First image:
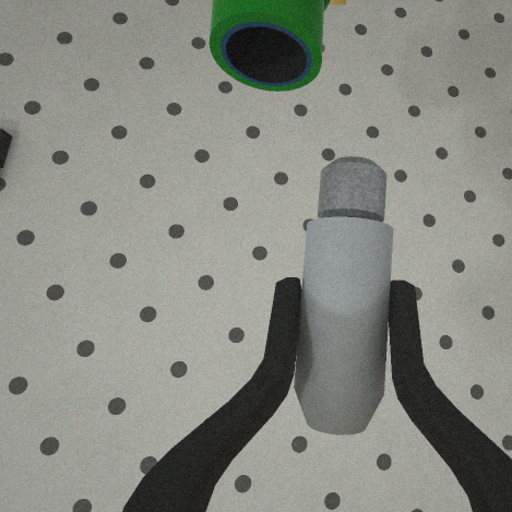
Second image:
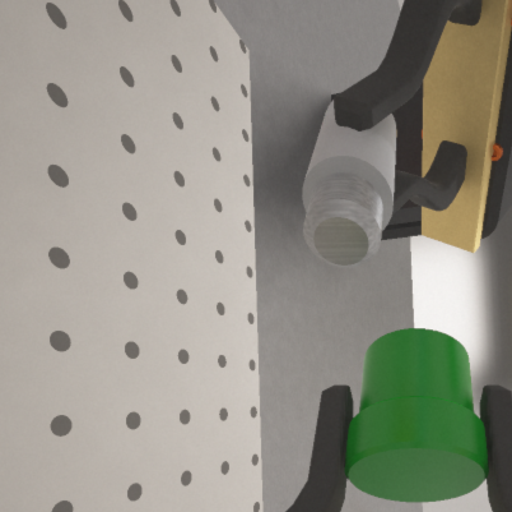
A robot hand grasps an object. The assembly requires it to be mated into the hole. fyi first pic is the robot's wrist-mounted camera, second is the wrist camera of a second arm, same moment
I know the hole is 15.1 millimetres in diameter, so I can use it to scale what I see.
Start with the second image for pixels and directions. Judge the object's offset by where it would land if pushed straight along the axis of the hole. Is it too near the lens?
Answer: Yes
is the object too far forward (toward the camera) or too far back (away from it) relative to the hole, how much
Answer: too far forward, 15.5 mm
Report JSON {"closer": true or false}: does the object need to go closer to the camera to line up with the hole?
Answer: {"closer": false}
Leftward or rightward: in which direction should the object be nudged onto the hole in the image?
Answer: Rightward
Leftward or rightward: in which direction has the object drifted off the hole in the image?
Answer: Leftward
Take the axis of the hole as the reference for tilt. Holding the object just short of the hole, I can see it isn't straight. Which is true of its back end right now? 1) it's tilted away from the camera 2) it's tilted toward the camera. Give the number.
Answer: 1
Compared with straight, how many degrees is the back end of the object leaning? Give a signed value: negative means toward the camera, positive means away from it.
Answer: +2°
